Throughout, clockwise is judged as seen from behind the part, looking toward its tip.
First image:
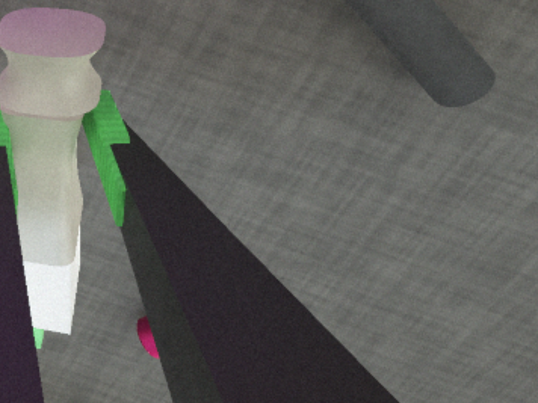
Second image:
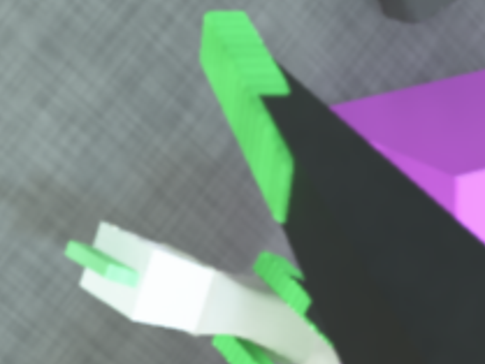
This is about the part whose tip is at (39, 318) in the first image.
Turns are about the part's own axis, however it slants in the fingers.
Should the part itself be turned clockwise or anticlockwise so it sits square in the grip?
Anticlockwise
